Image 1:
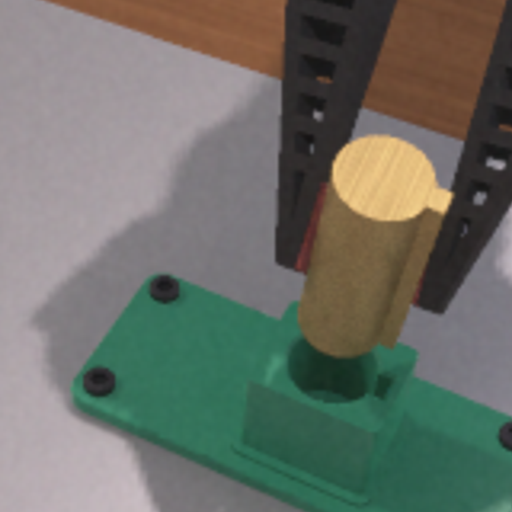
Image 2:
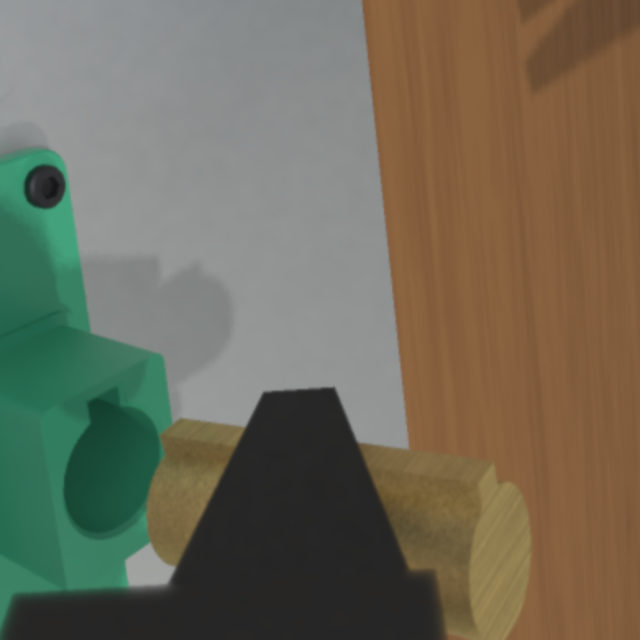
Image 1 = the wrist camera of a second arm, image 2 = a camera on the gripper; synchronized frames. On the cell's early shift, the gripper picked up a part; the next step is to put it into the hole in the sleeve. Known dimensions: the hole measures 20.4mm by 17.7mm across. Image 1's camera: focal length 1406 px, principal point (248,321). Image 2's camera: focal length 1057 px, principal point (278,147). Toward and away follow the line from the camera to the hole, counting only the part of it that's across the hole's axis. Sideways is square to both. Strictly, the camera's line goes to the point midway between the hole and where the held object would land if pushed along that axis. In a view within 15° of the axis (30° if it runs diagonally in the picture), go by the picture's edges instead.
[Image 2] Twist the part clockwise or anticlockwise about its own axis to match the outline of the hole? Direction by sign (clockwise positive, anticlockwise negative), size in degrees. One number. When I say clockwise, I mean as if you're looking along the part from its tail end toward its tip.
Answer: 3
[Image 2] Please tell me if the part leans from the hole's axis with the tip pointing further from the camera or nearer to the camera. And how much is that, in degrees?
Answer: Nearer, 1°
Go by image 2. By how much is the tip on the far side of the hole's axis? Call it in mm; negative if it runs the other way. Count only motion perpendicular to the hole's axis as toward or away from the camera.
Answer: 0.0
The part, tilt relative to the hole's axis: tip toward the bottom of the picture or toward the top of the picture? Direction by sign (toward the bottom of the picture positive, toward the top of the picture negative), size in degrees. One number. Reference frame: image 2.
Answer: 9
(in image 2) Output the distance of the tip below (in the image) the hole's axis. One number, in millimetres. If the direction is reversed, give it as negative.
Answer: 0.0
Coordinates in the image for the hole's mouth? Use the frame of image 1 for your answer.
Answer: (333,364)
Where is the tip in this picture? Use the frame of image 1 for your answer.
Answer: (342,317)
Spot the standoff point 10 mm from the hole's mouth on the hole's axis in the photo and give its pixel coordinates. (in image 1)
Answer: (339,331)
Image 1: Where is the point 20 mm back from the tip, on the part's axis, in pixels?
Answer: (359,259)
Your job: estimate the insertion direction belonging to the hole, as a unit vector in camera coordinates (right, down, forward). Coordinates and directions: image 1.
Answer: [-0.06, 0.63, 0.78]
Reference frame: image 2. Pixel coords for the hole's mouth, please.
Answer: (117,470)
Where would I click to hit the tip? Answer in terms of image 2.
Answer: (188,500)
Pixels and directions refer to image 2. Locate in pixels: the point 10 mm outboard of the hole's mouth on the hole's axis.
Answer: (166,491)
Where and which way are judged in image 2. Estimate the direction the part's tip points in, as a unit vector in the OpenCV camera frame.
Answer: [-0.82, 0.04, 0.57]
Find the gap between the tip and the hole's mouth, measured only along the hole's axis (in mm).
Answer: 14.2 mm
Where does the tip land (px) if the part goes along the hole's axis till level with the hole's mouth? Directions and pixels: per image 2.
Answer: (117,470)
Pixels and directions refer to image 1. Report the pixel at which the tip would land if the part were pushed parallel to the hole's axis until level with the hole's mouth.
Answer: (333,364)
